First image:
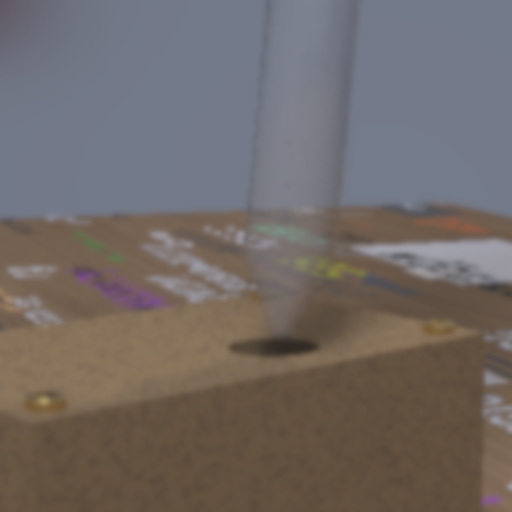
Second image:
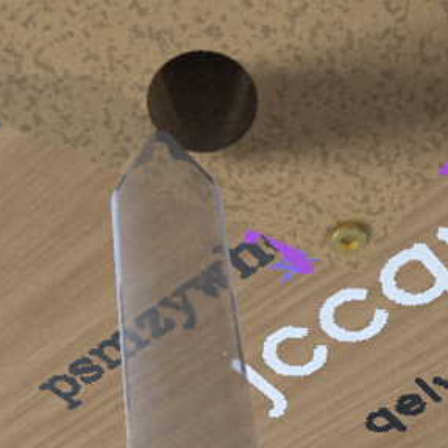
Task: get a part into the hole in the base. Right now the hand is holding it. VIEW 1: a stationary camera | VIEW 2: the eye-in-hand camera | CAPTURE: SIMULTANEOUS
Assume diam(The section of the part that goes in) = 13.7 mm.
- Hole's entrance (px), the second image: (202, 103)
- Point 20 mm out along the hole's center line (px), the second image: (205, 197)
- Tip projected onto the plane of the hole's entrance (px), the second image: (160, 127)
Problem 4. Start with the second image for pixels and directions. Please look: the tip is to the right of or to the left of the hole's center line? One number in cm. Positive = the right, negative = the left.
-0.56
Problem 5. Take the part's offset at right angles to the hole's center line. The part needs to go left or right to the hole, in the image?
Right
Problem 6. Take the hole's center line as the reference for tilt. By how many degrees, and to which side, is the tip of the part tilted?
4.3° to the left
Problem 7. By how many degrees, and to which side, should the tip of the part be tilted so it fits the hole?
4.3° to the right
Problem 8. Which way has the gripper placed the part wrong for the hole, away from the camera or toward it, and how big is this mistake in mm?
Away from the camera, 3.5 mm.
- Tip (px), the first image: (281, 334)
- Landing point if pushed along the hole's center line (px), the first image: (281, 355)
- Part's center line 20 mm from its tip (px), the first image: (294, 203)
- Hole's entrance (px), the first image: (273, 347)
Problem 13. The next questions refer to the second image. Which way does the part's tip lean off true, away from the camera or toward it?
Toward
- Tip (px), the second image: (159, 141)
